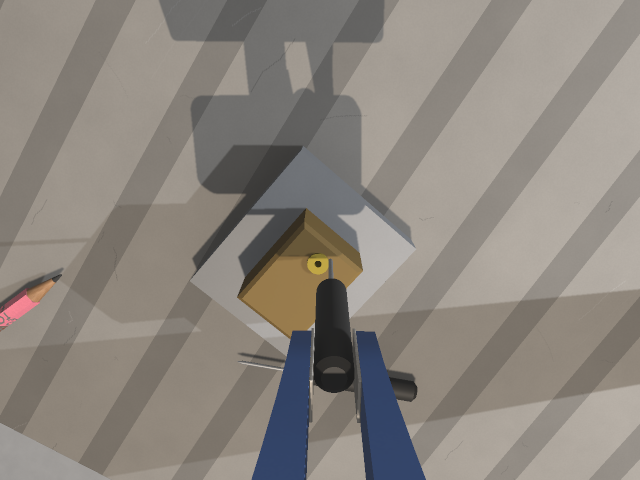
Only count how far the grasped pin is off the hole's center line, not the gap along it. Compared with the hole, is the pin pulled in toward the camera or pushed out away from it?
Pulled in

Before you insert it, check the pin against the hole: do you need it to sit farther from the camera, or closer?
Farther

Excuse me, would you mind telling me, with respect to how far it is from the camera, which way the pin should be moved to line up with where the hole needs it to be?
Farther from the camera

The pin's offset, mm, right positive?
5.2 mm

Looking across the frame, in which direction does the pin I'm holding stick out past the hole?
To the right.
